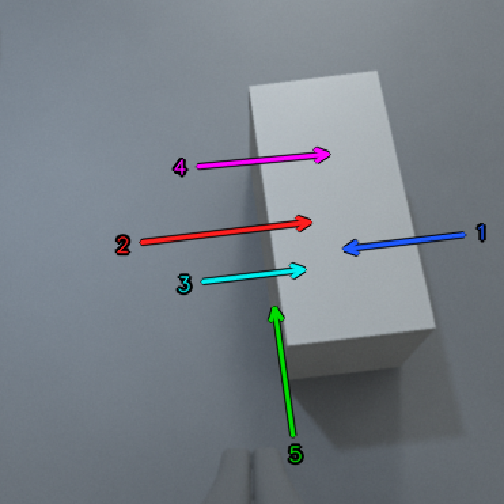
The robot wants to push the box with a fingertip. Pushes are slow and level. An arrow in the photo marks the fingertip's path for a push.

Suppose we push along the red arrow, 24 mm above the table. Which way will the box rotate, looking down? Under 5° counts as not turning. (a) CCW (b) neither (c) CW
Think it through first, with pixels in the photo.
The push goes from [142, 242] to [309, 222].
In the photo, it goes mostly right.
The center of mass is at [327, 231]. Projected to the push's height, it's at [329, 221].
The push's line passes through the center of mass.
Pushing right, through the center of mass, slides it with almost no turn.
Answer: b
